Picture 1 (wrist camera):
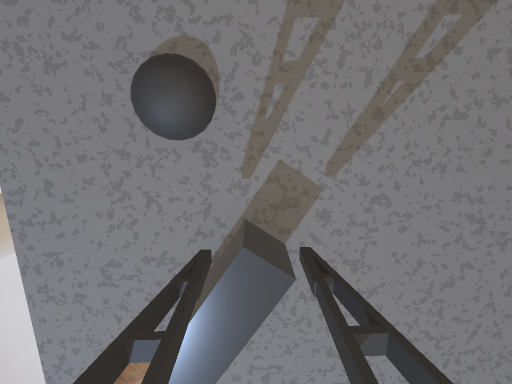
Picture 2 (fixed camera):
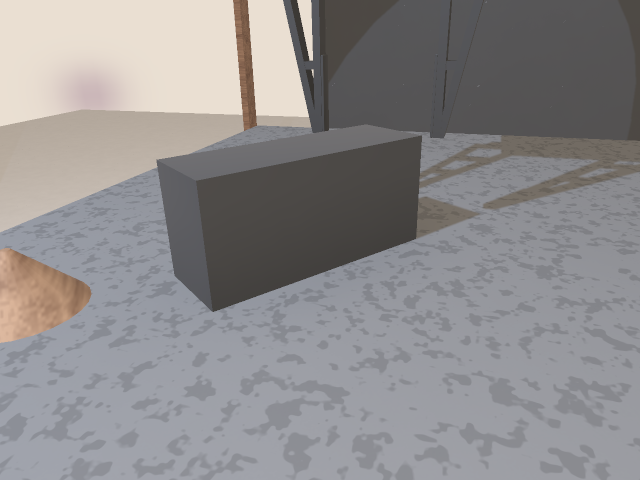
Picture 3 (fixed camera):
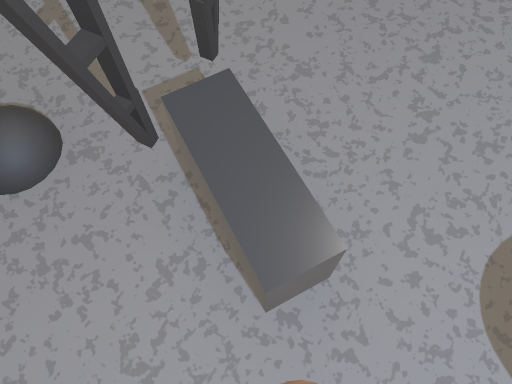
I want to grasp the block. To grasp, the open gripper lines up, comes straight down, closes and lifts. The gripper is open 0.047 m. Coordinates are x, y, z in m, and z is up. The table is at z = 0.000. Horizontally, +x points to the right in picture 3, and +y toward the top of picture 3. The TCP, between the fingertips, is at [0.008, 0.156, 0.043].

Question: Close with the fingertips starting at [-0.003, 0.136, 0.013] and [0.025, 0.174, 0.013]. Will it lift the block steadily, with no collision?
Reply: No
